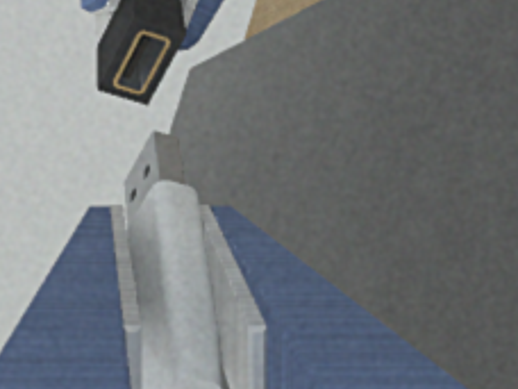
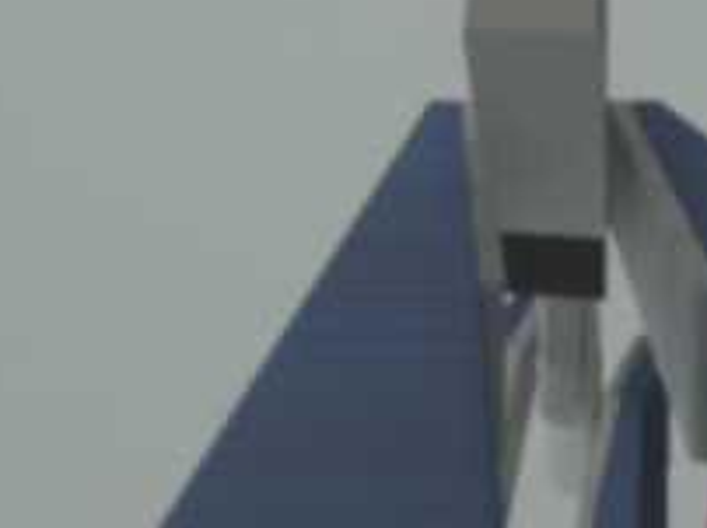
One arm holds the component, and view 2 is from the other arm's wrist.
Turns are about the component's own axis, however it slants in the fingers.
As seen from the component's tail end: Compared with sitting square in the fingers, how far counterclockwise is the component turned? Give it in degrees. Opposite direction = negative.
-21

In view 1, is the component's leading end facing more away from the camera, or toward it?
Away

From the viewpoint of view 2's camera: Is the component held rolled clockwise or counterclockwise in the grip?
Counterclockwise

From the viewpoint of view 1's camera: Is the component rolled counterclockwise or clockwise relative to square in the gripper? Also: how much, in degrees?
Clockwise, 21°
